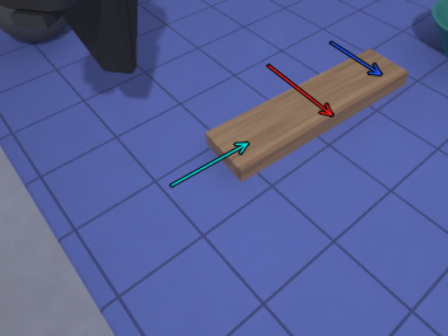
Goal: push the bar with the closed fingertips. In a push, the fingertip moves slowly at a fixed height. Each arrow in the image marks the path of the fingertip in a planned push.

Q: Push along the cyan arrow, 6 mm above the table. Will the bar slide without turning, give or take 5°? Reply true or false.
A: true
